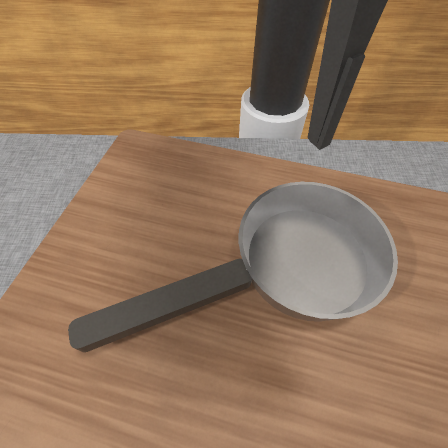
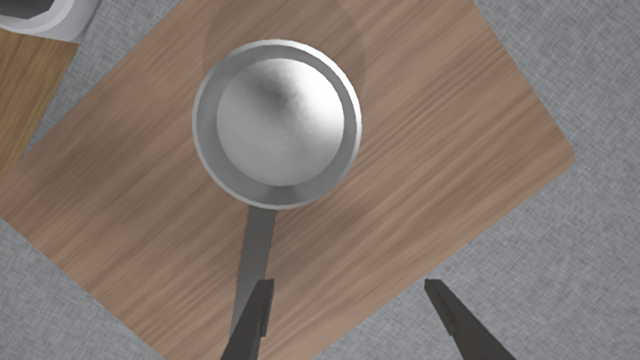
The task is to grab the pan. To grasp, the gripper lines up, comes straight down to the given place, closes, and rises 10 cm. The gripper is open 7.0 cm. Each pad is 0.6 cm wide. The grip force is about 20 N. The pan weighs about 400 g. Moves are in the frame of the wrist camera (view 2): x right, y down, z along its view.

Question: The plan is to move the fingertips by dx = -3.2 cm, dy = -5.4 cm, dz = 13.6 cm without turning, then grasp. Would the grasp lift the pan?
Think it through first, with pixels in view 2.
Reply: Open fingertips: (256, 173) and (340, 173)
Their height above the table: 2.6 cm
Way in: a finger hits the pan at (342, 172).
Answer: No
